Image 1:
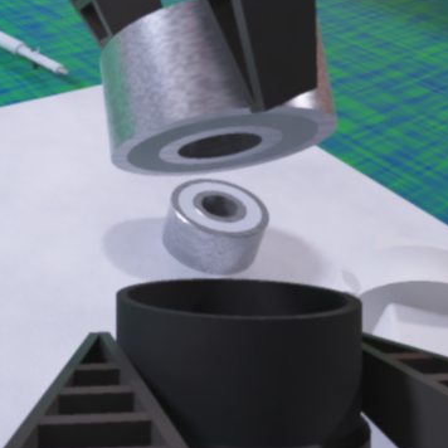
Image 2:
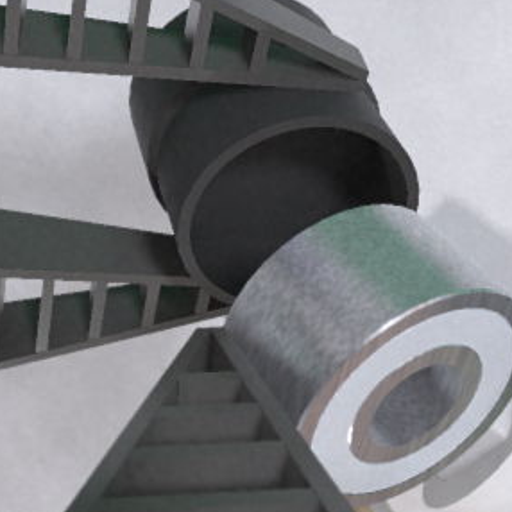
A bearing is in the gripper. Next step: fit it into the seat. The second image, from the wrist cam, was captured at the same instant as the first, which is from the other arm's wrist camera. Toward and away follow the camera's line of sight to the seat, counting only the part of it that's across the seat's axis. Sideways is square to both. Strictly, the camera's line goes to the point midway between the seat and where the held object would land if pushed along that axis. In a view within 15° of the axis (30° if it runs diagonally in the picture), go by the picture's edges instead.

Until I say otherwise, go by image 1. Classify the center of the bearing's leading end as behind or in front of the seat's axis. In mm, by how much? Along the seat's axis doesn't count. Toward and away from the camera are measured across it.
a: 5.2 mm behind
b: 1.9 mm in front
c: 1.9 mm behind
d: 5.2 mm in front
d

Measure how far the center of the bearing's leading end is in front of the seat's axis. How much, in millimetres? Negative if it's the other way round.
5.2

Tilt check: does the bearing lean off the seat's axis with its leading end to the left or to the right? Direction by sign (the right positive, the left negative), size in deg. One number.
8

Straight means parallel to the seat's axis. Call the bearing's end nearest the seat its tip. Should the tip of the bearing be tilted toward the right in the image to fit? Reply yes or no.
no

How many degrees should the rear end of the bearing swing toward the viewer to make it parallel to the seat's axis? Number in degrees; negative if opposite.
13

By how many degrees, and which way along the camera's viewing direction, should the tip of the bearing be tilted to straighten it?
13° away from the camera

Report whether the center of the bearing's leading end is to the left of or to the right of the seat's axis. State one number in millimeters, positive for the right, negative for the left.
-2.1

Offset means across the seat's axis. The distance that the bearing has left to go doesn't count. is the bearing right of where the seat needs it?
no
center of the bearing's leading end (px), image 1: (219, 146)
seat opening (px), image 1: (232, 295)
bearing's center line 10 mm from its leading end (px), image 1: (211, 91)
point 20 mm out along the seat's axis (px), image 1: (232, 182)
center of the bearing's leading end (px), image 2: (333, 313)
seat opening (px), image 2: (299, 221)
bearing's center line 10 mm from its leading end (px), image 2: (376, 361)
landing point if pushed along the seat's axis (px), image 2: (280, 202)
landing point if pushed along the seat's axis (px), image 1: (219, 299)
